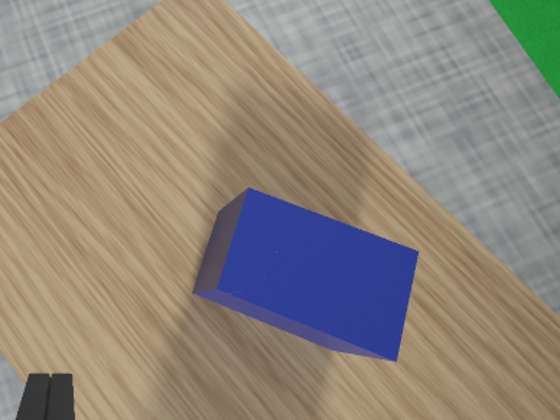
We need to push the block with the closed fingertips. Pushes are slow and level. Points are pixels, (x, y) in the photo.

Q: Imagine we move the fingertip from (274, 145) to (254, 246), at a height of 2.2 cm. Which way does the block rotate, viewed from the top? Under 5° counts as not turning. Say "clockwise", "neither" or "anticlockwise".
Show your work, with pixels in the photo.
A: In the photo, it goes mostly down.
The center of mass is at (293, 274). Projected to the push's height, it's at (288, 275).
The push's line passes left of the center of mass.
Pushing down, left of the center of mass, turns it counterclockwise.
Answer: anticlockwise
